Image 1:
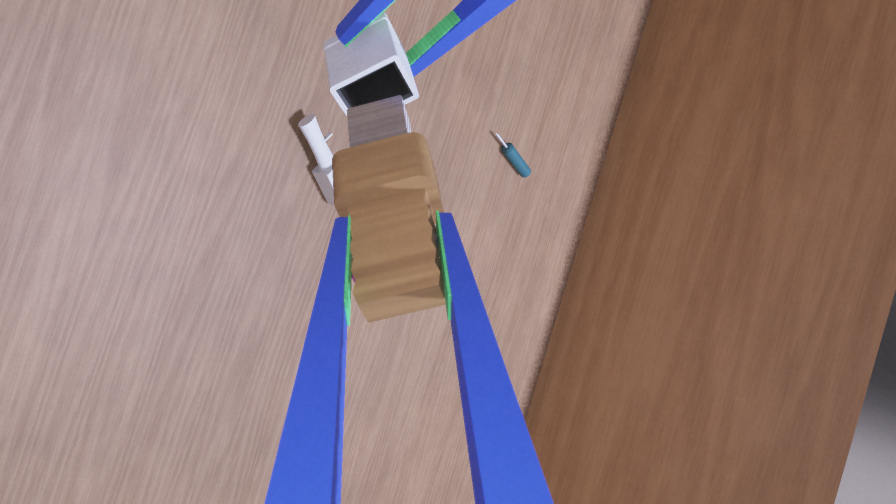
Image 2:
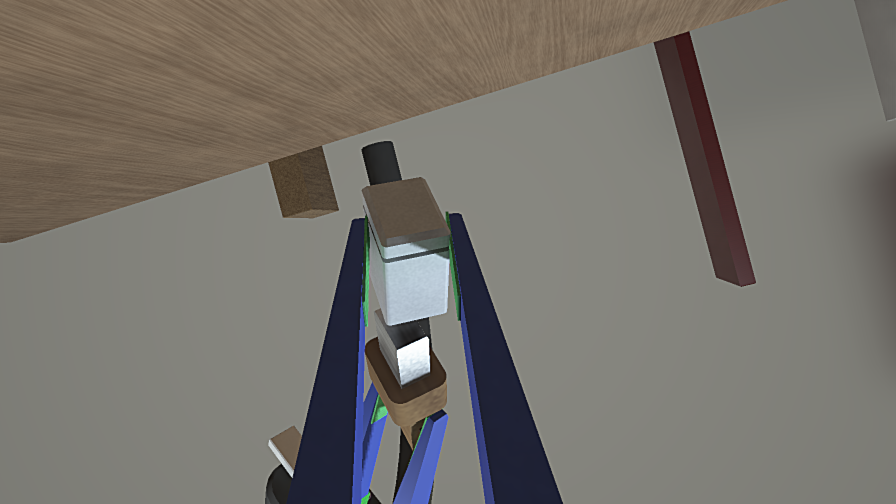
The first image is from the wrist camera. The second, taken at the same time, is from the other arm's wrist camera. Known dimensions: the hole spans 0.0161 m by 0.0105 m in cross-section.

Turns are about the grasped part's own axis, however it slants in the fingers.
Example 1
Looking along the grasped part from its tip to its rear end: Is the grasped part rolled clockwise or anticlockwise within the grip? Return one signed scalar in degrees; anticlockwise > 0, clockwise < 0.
-13
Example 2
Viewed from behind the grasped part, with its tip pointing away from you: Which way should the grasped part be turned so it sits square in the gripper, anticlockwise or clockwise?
Clockwise
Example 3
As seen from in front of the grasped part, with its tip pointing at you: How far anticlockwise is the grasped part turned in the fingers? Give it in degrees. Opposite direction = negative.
-13
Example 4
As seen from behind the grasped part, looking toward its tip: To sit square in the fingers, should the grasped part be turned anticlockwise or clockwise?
Clockwise
